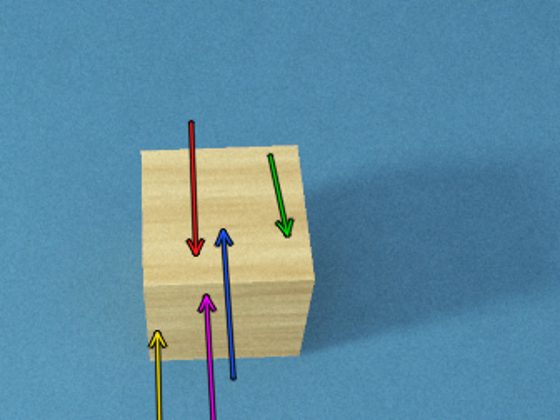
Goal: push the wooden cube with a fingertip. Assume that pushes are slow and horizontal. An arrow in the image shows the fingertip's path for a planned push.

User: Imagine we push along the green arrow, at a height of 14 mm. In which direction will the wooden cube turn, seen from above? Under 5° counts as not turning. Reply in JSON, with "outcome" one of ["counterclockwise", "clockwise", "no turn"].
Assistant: {"outcome": "clockwise"}
